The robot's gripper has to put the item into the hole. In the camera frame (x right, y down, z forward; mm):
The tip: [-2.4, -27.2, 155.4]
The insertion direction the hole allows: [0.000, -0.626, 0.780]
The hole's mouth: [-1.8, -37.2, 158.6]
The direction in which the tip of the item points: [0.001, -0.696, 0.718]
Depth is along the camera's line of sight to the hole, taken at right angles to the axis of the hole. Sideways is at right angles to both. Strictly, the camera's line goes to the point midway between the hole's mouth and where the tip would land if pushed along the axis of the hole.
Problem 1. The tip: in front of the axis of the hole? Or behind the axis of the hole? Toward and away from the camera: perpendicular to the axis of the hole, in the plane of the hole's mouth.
Behind
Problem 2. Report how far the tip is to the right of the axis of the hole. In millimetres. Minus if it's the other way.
-0.5
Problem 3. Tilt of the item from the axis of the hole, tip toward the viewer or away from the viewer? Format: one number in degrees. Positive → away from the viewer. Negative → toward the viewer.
-5
